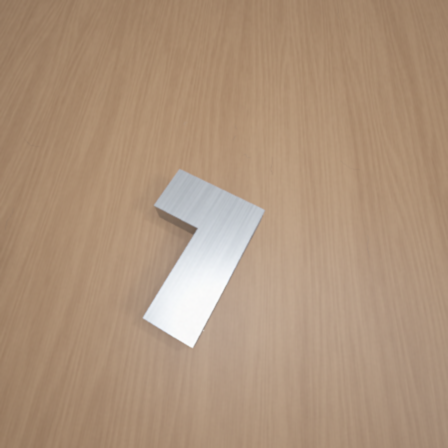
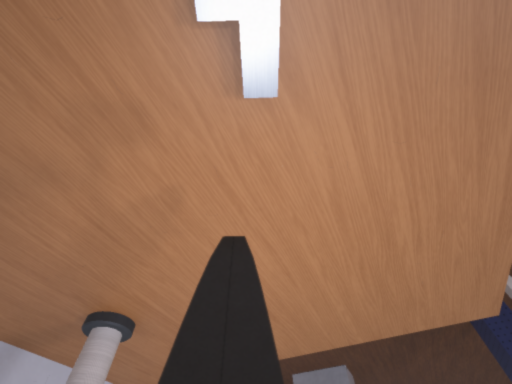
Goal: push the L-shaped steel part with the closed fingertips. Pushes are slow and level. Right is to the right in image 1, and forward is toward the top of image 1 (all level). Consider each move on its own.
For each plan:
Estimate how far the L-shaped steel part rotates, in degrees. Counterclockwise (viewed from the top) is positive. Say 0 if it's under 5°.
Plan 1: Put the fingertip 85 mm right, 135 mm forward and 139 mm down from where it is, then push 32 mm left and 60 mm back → 0
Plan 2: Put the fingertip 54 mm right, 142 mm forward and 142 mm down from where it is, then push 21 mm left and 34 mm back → 12
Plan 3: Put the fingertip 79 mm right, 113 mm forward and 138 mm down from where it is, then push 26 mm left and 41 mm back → 0
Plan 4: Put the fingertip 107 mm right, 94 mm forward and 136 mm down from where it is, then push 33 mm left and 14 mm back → 13
